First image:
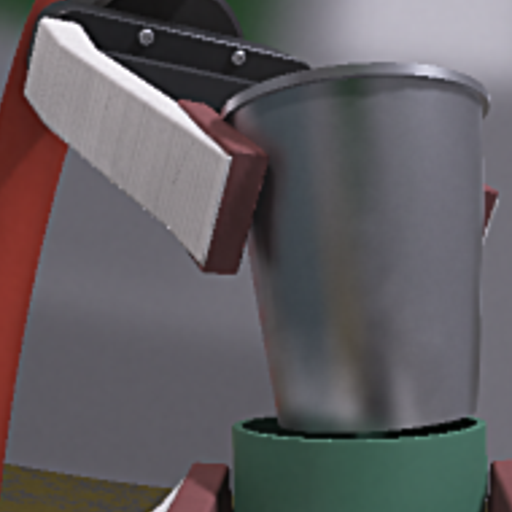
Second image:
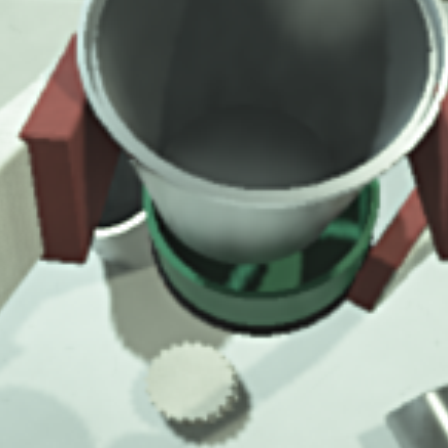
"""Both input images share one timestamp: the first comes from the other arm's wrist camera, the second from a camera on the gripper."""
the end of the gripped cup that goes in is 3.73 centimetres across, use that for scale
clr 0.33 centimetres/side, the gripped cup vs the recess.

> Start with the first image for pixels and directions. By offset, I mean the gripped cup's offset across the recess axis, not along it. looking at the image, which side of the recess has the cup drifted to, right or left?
right
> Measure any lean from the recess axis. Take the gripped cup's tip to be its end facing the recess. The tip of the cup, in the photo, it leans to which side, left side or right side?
right
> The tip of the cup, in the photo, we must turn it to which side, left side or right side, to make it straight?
left
